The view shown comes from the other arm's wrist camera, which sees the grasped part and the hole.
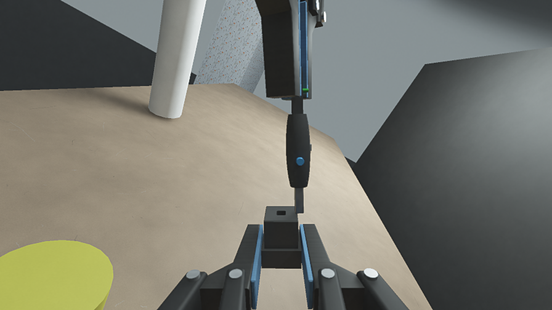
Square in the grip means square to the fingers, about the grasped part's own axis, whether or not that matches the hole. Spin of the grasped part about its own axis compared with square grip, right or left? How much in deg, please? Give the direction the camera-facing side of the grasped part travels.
Can't tell exactly from this view: probably between 15° left and 39° right. I'd look again from closer, or from another side.
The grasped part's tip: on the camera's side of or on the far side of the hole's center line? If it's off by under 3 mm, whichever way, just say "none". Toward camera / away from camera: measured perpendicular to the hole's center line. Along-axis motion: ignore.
none
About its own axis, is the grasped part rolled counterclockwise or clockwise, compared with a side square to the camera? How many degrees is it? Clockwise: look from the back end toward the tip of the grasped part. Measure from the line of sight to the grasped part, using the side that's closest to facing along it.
Unclear from this view: probably between 0° and 54° counterclockwise. I'd look again from closer, or from another side.
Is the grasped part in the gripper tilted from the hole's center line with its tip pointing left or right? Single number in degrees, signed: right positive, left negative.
1
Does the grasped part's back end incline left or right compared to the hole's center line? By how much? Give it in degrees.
Left, 1°
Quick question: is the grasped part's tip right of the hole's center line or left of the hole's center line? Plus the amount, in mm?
Right, 9 mm
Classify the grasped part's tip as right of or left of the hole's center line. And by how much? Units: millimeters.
Right, 9 mm
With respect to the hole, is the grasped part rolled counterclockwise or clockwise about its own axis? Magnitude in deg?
Hard to tell from this view: probably between 28° clockwise and 26° counterclockwise. I'd look again from closer, or from another side.
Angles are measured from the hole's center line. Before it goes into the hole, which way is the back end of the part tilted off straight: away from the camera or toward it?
The back end is tilted 5° away from the camera.
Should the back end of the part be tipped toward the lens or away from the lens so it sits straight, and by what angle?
Toward the lens, 5°
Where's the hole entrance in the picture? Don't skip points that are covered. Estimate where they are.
(281, 212)
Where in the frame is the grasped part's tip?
(299, 211)
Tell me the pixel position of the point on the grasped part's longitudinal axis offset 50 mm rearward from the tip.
(297, 106)
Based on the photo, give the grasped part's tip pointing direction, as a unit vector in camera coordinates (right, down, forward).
[0.03, 0.99, 0.17]
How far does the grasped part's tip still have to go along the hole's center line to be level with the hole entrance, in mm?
0 mm
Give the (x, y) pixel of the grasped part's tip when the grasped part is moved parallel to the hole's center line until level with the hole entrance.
(299, 212)
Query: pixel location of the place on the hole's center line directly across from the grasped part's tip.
(281, 212)
